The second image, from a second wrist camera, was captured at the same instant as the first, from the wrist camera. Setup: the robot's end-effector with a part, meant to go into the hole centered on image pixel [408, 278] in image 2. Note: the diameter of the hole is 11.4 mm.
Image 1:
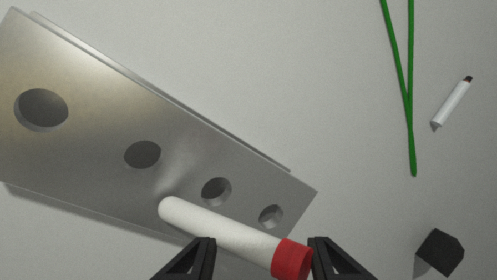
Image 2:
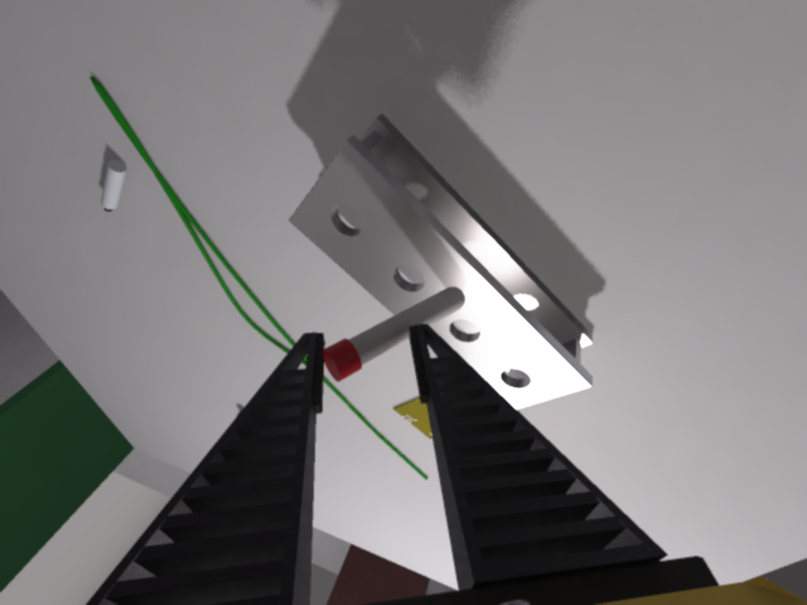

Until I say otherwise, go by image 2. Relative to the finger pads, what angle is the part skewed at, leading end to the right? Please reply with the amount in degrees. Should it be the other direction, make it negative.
59
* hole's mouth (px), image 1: (216, 191)
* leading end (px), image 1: (162, 205)
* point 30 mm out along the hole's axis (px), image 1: (253, 245)
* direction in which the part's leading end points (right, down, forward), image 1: [-0.84, -0.19, 0.52]
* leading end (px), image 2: (461, 294)
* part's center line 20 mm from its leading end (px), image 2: (414, 319)
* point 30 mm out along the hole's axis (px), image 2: (374, 339)
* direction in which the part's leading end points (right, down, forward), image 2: [0.78, -0.40, 0.47]
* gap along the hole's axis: 0.8 mm
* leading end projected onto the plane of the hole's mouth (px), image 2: (462, 292)
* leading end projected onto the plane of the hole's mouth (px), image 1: (162, 204)
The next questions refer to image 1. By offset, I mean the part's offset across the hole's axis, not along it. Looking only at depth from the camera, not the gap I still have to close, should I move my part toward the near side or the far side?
Toward the far side.
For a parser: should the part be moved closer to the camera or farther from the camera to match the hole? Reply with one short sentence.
It should be moved farther from the camera.
